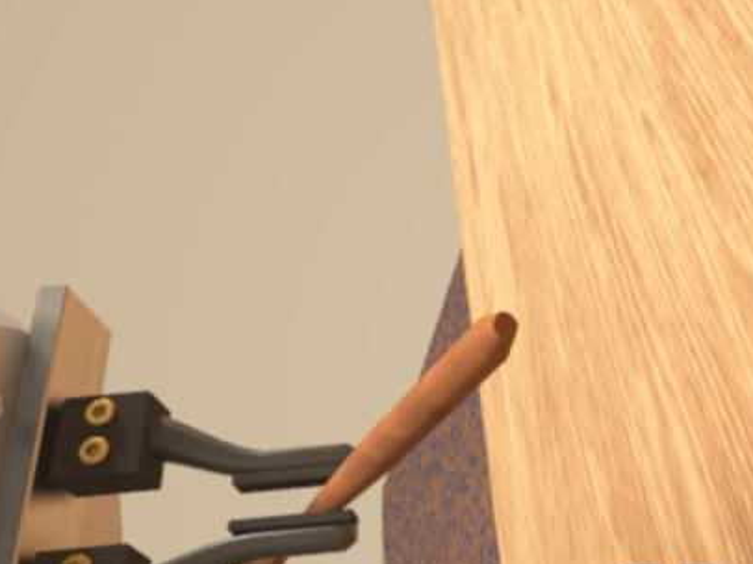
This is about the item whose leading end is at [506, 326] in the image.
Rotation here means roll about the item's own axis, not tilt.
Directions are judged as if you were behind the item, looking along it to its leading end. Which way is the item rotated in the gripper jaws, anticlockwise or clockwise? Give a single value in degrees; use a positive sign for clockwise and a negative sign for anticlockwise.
-20
